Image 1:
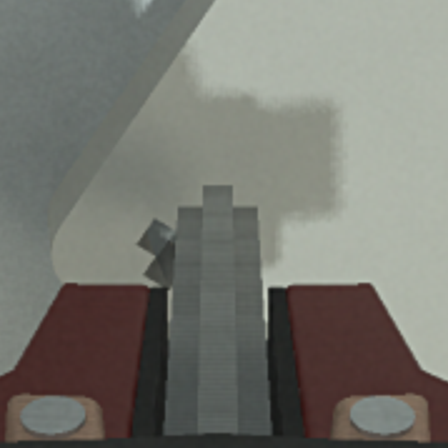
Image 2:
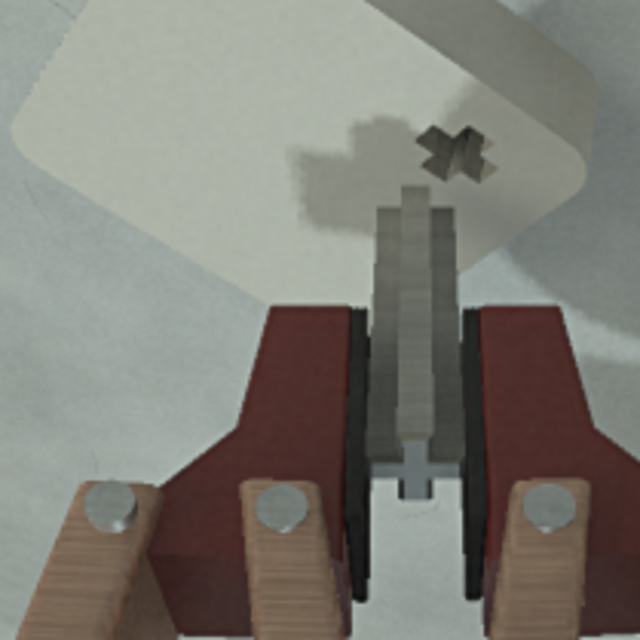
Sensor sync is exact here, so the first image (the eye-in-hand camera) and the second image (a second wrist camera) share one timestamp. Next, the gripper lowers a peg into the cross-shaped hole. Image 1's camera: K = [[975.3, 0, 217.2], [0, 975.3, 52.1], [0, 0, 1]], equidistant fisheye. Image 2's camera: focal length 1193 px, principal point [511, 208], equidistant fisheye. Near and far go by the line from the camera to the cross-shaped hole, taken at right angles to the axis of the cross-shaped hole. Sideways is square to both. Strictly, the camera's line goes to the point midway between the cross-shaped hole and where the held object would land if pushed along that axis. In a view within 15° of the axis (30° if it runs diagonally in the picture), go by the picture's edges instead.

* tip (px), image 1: [217, 215]
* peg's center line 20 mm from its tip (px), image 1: [217, 323]
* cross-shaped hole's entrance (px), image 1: [178, 251]
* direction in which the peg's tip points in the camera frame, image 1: [0.00, -0.41, 0.91]
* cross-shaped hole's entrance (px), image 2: [456, 154]
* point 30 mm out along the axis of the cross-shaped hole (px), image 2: [405, 357]
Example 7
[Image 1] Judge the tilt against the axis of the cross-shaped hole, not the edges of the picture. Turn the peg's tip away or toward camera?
away
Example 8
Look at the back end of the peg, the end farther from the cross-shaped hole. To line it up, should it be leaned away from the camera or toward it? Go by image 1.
Toward it
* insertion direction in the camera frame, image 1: [-0.20, -0.17, 0.97]
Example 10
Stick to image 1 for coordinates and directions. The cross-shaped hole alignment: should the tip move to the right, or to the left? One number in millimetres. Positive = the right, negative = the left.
-6.3
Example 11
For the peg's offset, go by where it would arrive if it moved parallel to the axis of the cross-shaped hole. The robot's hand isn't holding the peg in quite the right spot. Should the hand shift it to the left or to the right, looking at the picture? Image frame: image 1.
It should shift it to the left.
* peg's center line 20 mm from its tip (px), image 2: [415, 319]
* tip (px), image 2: [415, 214]
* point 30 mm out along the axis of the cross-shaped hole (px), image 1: [229, 361]
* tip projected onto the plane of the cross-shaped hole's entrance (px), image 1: [209, 202]
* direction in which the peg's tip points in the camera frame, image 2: [-0.06, -0.57, 0.82]
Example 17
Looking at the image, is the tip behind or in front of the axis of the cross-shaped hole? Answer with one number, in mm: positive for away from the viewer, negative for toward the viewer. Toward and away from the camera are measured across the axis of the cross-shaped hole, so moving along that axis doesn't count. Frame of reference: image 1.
-3.9
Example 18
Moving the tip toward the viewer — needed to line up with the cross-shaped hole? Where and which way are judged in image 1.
no
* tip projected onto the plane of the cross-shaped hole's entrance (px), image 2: [424, 184]
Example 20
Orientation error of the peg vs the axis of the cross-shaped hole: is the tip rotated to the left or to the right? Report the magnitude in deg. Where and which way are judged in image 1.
right, 16°
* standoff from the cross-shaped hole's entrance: 5.1 mm
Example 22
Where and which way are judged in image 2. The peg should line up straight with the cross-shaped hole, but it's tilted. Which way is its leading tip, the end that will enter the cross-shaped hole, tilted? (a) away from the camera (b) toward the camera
a
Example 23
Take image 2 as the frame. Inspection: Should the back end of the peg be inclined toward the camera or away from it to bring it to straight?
The back end should be inclined 16° away from the camera.
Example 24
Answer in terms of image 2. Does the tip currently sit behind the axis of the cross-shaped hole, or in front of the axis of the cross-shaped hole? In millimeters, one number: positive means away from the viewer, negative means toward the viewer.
6.8
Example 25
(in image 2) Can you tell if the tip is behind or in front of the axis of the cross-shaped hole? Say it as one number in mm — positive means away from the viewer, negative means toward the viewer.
6.8
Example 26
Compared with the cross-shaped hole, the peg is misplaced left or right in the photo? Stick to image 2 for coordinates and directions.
Left
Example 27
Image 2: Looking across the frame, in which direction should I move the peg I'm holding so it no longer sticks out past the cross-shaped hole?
To the right.
